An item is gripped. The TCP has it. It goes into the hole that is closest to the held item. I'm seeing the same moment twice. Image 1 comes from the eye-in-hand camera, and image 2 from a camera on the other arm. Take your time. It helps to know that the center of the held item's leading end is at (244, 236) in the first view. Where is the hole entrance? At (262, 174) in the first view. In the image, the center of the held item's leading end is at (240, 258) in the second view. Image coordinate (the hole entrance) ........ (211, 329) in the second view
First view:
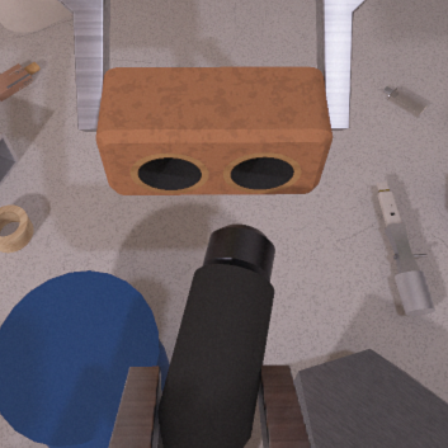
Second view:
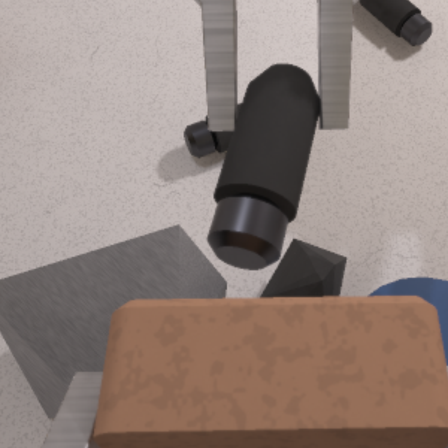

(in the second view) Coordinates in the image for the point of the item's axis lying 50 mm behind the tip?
(285, 90)
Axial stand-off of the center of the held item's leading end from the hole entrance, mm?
17.7 mm
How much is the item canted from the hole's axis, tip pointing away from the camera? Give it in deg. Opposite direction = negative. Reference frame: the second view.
5
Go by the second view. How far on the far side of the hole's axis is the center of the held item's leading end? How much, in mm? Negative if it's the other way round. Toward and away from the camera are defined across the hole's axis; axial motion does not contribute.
2.6
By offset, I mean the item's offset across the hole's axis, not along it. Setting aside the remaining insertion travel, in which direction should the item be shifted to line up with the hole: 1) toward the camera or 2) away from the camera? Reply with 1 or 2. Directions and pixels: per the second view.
1
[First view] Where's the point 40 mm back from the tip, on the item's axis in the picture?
(210, 390)
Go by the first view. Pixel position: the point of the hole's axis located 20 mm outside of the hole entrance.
(266, 239)
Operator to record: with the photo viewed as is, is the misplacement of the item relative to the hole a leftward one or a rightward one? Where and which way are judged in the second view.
Rightward
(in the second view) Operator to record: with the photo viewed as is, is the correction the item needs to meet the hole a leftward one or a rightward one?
Leftward
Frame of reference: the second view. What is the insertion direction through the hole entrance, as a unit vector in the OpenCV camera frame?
[0.02, 0.76, -0.65]
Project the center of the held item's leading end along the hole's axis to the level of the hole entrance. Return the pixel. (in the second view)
(238, 334)
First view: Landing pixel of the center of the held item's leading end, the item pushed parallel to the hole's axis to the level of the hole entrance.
(241, 179)
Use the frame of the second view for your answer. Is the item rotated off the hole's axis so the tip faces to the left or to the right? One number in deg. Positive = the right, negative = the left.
-13
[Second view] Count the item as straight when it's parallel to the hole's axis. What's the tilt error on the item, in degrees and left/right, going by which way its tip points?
13° left
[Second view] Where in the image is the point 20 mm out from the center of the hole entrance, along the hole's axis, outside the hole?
(215, 243)
